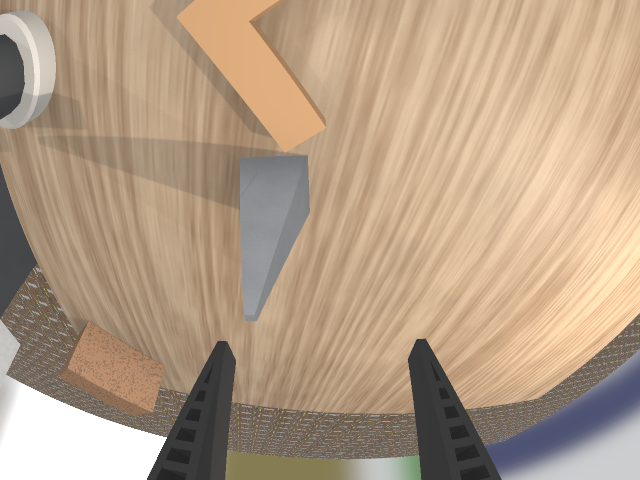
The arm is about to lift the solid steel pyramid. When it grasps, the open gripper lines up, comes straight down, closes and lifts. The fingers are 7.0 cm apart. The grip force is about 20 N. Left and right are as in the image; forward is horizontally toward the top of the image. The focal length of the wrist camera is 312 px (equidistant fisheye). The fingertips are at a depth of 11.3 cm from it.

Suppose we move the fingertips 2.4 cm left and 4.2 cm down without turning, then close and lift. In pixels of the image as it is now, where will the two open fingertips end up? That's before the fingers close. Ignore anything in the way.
(201, 273) and (345, 274)

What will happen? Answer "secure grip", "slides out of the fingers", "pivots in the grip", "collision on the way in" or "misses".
secure grip
